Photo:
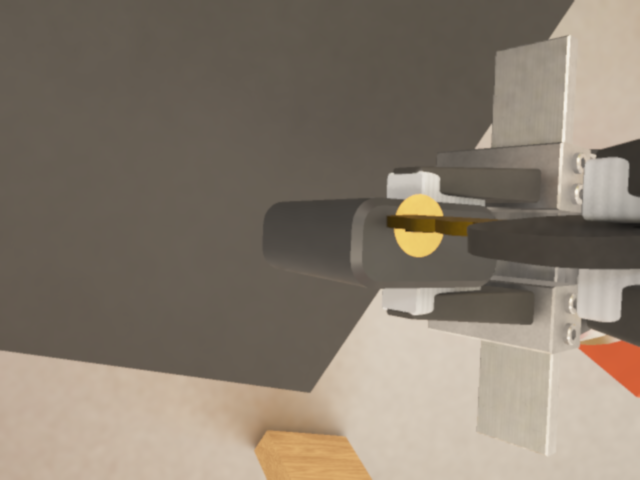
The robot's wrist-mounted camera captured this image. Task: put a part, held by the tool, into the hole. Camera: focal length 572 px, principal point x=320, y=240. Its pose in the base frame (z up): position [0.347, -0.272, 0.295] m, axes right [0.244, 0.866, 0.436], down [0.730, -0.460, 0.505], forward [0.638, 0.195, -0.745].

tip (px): x=390, y=221
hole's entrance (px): x=419, y=225
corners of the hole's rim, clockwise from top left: x=405, y=217, x=434, y=219, x=433, y=233, x=404, y=231
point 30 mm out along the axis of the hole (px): x=539, y=229
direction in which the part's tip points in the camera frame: [-0.43, -0.07, 0.90]
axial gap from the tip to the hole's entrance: 0.2 mm
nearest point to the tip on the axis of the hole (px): x=420, y=225
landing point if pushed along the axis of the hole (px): x=390, y=221
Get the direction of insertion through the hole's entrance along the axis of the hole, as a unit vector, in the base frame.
[0.42, -0.22, -0.88]
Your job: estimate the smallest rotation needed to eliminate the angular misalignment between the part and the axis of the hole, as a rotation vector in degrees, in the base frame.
[-3, 0, -1]
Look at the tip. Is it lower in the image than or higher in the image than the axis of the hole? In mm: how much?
0.8 mm higher
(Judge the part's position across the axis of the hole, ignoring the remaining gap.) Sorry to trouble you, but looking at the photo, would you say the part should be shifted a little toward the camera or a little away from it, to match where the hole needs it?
away
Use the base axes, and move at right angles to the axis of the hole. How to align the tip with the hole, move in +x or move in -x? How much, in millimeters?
4.4 mm +x
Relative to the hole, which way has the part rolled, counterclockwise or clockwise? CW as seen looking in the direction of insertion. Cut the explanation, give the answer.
counterclockwise
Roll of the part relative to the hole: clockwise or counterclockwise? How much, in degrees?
7° counterclockwise
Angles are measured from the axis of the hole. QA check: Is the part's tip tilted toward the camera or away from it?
The tip is tilted 3° away from the camera.
